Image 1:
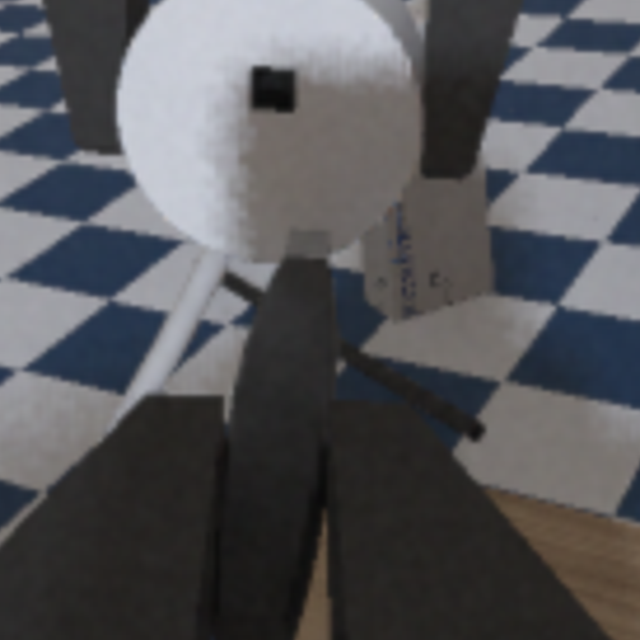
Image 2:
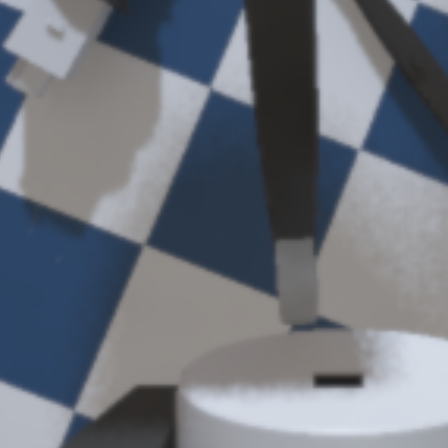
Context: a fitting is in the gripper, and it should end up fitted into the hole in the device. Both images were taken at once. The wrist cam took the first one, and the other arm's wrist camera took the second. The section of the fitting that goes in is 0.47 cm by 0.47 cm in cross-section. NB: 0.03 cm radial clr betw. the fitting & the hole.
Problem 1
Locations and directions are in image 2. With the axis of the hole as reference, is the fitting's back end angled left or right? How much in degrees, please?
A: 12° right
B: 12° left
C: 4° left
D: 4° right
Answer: C
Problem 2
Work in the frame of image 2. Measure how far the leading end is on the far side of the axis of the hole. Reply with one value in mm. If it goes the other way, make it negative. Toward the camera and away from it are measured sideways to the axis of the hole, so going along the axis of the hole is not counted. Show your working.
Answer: Image 2: leading end at (300, 319), hole at (338, 380)
Image 1: leading end at (309, 247), hole at (273, 89)
Let g be the gap along the axis, d the offset away from image 2's camera, and s the offset to the right in image 2
s ≈ -4.4 mm
In image 2 it looks 7.1 mm out along the axis: 0.96 g + 0.28 d + 0.01 s = 7.1
In image 1 it looks 14.8 mm out along the axis: 0.34 g + 0.87 d + 0.36 s = 14.8
Solving: g = 2.2 mm, d = 18.0 mm
So: 18.0
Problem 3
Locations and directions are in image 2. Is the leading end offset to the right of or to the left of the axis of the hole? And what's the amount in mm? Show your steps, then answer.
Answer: Leading end at (300, 319), hole at (338, 380)
Gap along the axis ≈ 2.1 mm
Pushed straight in, it lands at (300, 336)
Its miss has a component of 38.1 px left
Scale that way ≈ 8.59 px/mm
Offset = 38.1 / 8.59 = 4.4 mm
So: 4.4 mm left
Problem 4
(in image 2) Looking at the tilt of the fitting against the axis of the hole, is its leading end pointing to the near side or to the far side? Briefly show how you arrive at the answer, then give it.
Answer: If it were straight, the fitting would be seen about 77° from end-on
It's seen about 71° from end-on
Its back end leans 77 - 71 = 6° to the near side, so its leading end points to the far side
So: far side
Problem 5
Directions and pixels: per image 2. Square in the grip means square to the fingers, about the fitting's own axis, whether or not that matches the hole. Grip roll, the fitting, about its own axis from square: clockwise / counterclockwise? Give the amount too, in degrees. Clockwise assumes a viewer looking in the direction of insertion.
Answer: Hard to tell from this view: probably between 16° clockwise and 13° counterclockwise. A closer look or another angle would help.
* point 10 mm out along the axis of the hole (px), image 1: (260, 118)
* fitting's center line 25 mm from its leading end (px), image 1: (297, 328)
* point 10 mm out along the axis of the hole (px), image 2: (338, 284)
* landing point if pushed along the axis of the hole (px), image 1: (311, 239)
